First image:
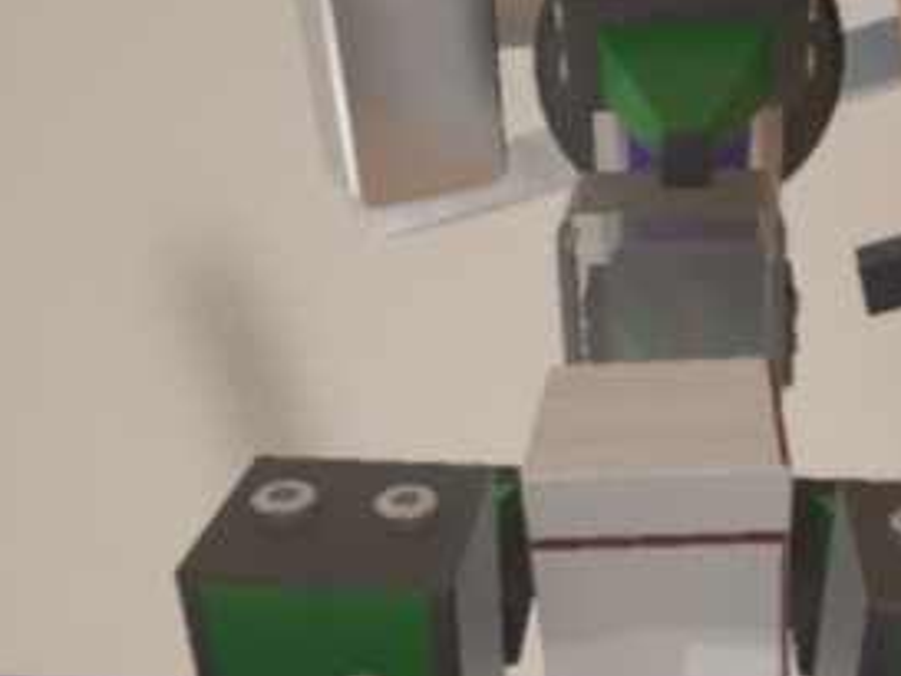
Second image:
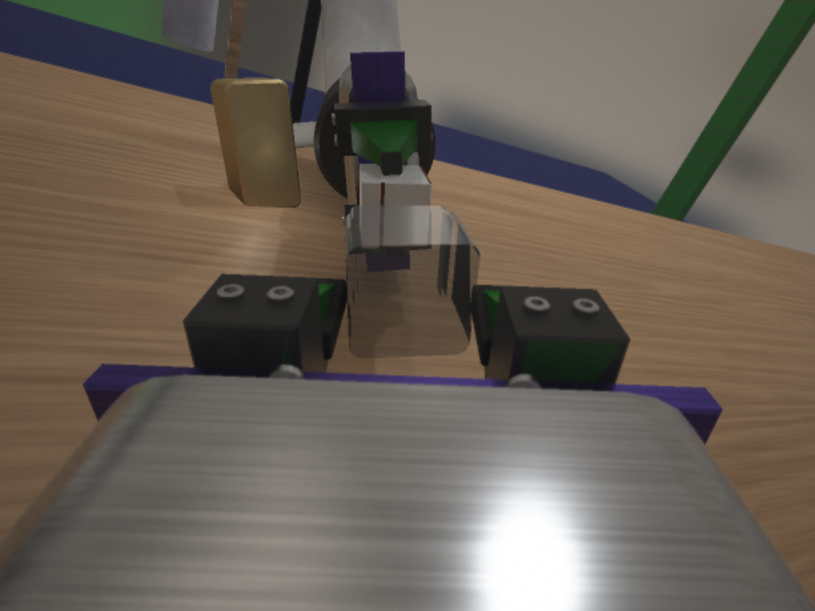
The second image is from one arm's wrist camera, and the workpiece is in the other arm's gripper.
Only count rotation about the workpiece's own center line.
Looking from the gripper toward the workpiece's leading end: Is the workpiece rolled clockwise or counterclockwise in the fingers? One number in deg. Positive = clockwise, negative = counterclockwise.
-4.8
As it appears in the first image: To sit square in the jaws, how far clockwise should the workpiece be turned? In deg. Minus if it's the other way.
4.8
